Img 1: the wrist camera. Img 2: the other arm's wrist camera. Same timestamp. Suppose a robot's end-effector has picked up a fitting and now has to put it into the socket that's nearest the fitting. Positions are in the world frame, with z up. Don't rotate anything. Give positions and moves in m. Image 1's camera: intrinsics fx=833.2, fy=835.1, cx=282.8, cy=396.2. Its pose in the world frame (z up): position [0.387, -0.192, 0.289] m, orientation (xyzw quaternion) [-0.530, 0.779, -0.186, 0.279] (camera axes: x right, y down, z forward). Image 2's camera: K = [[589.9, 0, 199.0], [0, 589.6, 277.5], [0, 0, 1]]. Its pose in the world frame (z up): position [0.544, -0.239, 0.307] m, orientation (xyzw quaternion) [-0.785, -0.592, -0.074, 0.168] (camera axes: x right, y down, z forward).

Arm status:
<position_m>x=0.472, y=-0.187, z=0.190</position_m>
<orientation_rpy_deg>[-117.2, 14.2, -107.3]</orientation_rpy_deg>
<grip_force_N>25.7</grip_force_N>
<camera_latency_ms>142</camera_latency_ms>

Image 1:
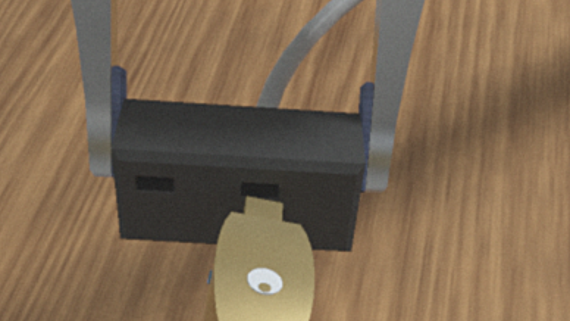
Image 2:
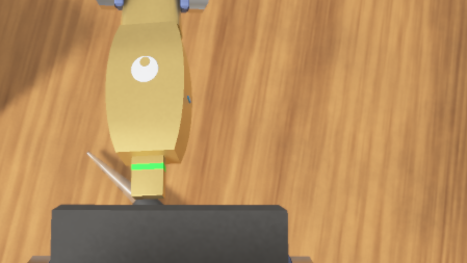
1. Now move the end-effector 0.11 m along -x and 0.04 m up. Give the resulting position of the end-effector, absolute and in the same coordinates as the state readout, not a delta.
x=0.362, y=-0.187, z=0.230
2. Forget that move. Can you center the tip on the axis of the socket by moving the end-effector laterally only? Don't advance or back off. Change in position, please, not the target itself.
x=0.000, y=0.000, z=0.001
